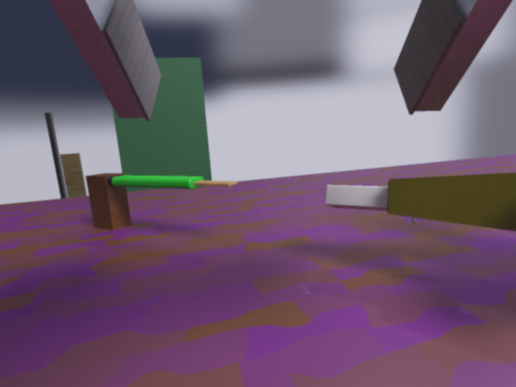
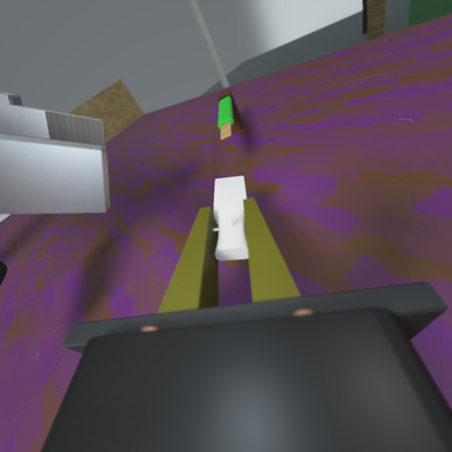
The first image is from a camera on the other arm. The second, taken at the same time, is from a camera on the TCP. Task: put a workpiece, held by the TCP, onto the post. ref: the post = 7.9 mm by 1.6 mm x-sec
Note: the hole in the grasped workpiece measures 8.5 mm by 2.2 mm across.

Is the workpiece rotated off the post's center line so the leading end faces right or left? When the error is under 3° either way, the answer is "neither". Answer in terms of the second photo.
neither
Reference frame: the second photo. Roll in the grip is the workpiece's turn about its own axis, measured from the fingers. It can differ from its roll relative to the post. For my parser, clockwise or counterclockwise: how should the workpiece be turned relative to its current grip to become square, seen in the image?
counterclockwise
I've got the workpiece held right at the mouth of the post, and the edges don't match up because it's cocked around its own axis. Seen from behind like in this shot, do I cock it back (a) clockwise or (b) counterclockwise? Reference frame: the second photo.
b
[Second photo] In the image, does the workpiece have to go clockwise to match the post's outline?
No.
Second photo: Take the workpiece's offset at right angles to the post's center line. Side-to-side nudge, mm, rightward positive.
-2 mm
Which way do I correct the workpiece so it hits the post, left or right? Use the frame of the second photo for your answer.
left
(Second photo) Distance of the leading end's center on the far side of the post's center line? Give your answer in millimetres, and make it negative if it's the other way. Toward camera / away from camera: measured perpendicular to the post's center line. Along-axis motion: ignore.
4
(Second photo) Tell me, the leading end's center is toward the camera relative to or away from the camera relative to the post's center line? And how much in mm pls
Away, 4 mm
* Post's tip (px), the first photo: (233,183)
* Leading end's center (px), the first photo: (330,196)
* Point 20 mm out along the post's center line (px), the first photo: (267,184)
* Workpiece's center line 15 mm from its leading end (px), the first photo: (366,198)
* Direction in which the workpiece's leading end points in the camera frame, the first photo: [-0.87, -0.04, 0.49]
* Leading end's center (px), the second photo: (230,184)
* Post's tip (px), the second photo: (226,137)
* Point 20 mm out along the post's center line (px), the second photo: (226,149)
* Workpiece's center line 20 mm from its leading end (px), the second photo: (231,208)
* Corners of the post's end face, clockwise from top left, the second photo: (220,138), (230,133), (231,135), (221,140)
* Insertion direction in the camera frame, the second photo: [-0.01, -0.71, 0.71]
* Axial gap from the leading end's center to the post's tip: 52 mm
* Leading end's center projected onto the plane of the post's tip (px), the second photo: (228,143)
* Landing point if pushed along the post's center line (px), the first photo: (233,192)
